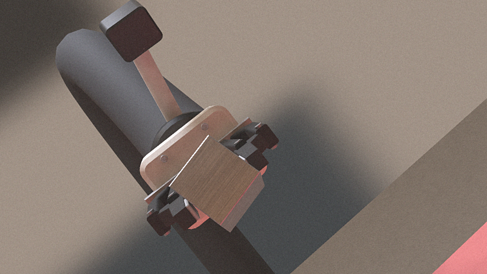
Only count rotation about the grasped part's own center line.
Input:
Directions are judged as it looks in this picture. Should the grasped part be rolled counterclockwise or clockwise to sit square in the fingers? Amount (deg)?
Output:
clockwise, 14.6°

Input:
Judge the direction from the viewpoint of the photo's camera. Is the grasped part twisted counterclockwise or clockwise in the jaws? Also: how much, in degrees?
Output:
counterclockwise, 14.6°
